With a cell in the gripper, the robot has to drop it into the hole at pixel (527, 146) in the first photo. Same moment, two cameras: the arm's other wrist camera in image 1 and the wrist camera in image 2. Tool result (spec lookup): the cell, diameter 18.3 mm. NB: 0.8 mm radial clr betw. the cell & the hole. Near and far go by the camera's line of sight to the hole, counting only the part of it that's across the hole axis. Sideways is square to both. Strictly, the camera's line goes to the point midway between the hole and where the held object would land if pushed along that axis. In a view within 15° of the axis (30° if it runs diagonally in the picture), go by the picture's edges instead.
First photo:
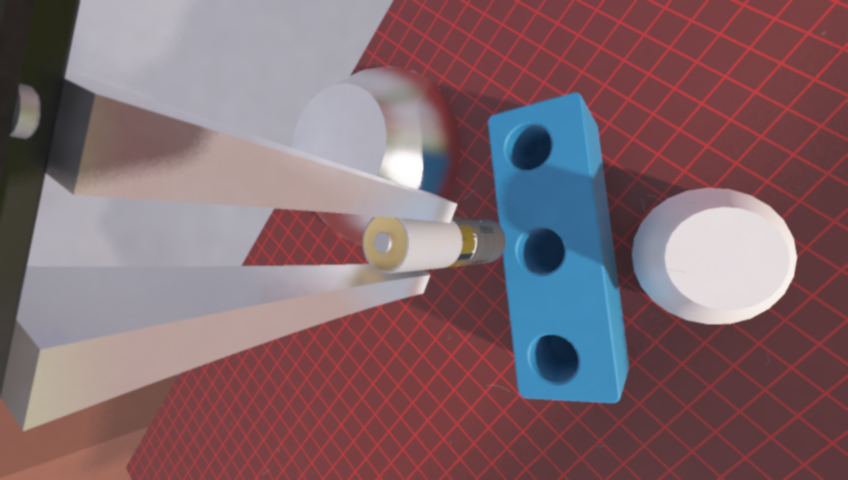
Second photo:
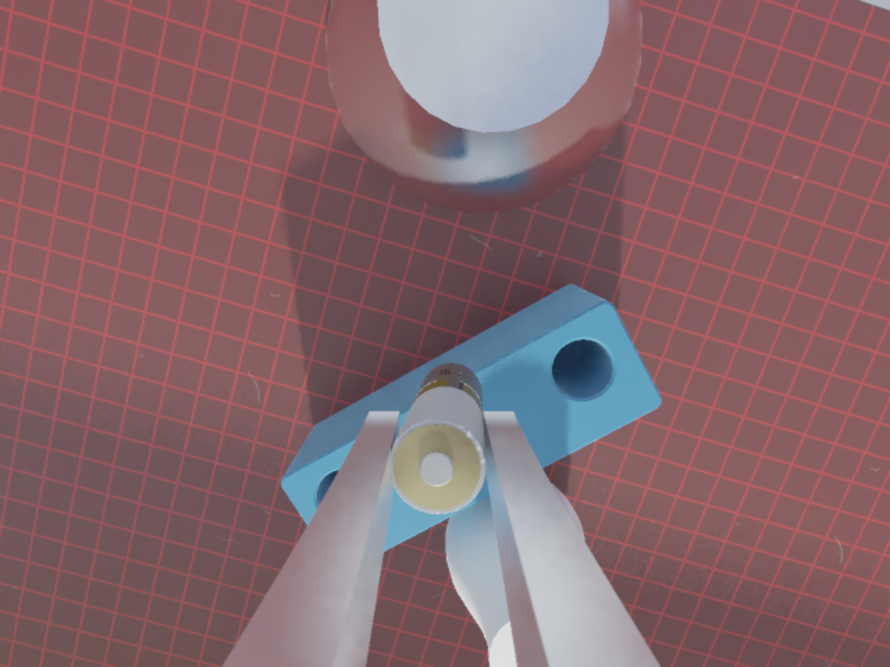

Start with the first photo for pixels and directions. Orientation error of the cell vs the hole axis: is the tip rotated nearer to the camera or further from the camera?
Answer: Nearer
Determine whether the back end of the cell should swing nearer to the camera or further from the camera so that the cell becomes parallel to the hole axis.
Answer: Nearer
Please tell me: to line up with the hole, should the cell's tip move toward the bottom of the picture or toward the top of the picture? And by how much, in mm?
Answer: Up, 43.1 mm
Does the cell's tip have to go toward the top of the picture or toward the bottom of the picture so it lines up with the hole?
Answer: Up
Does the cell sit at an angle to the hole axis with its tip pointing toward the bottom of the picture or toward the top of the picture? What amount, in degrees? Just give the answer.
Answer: Up, 3°
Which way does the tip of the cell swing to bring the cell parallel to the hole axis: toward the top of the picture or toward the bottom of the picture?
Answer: Down
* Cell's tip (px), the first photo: [485, 241]
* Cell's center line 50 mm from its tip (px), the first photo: [414, 242]
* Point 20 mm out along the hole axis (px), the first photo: [513, 136]
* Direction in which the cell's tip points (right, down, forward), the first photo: [0.58, -0.01, 0.82]
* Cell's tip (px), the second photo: [451, 392]
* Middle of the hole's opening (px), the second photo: [583, 369]
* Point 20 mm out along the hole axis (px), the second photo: [600, 387]
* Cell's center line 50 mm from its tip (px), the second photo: [441, 443]
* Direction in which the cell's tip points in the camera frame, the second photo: [0.06, -0.09, 0.99]
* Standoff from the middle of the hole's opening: 14.0 mm
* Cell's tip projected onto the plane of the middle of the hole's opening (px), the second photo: [450, 379]
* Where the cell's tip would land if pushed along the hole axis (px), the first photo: [497, 241]
